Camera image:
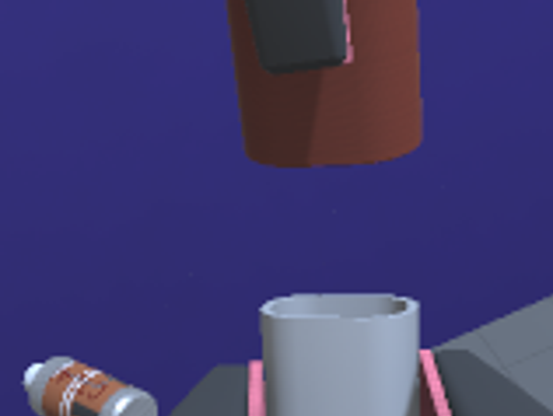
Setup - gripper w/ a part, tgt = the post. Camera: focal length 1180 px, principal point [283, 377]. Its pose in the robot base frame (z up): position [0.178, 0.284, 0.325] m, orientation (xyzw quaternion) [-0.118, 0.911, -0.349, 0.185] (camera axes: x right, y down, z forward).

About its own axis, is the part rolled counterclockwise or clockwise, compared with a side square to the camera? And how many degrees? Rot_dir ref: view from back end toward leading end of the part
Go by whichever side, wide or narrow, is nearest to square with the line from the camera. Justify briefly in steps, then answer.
Across its leading end, its midline runs from [245, 147] to [422, 139]
Square to the camera, that would run from [244, 151] to [421, 134]
So it's rolled about 7° clockwise
Answer: Clockwise, 7 degrees

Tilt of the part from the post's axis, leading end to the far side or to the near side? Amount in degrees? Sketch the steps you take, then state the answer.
If it were straight, the part would be seen about 84° from end-on
It's seen about 69° from end-on
Its back end leans 84 - 69 = 15° to the near side, so its leading end points to the far side
Answer: Far side, 15 degrees

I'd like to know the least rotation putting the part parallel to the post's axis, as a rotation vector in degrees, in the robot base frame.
[15, 3, 2]

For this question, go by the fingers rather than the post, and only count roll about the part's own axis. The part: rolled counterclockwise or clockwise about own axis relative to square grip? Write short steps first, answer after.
Across its leading end, its midline runs from [245, 147] to [422, 139]
Square in the fingers, that would run from [246, 144] to [421, 141]
So it's rolled about 4° counterclockwise
Answer: Counterclockwise

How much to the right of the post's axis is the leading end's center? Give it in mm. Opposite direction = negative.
-0.2

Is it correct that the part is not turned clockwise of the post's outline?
Yes

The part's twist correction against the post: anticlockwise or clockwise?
The twist correction is clockwise.

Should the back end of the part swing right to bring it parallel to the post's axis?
Yes

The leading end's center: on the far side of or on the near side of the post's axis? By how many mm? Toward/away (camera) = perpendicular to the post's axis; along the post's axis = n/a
Far side, 14.8 mm

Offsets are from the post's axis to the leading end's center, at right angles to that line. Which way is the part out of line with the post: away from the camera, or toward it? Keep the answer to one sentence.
It is out of line away from the camera.

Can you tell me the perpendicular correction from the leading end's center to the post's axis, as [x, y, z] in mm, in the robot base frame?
[-6.0, 11.6, 6.9]
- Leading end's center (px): [332, 143]
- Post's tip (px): [339, 306]
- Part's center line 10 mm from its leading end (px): [327, 74]
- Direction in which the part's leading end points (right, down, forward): [0.10, 0.84, 0.53]
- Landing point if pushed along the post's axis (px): [337, 283]
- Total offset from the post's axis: 14.8 mm
